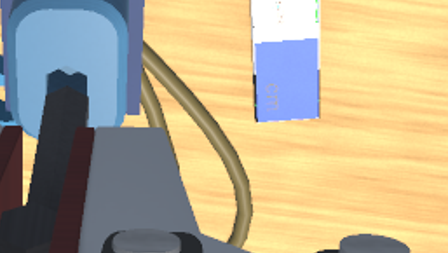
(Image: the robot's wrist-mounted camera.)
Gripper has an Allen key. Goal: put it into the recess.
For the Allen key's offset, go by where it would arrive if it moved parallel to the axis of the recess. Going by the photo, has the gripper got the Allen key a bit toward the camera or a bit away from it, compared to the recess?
A bit toward the camera, 3.2 mm.
